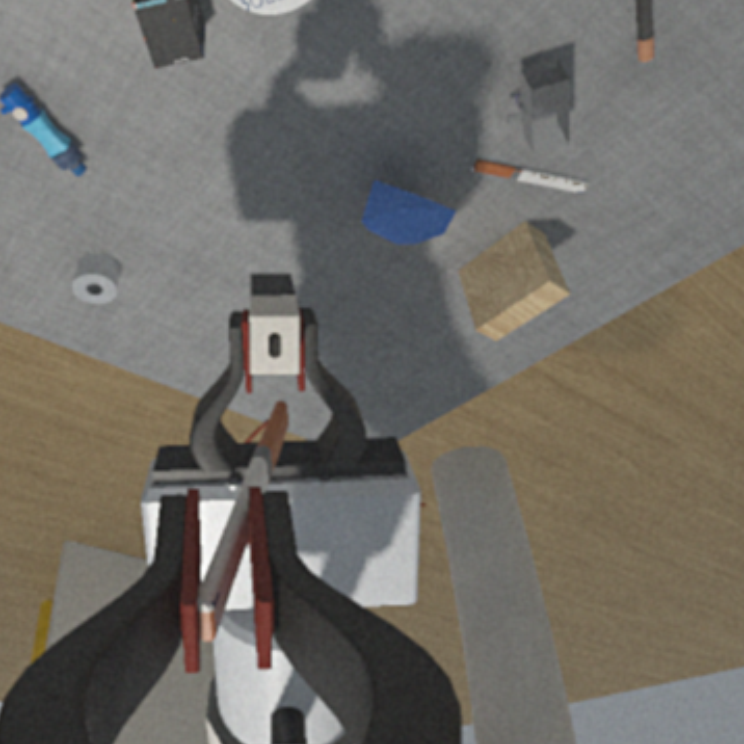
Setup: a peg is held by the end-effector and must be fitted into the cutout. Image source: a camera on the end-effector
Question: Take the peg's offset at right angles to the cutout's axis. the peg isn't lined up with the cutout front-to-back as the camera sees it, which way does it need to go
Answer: back, away from the camera
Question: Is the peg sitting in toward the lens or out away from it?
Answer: in
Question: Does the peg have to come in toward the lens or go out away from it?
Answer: out
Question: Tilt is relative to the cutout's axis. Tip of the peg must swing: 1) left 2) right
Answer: 1
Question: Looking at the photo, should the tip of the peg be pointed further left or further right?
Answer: It should be pointed further left.
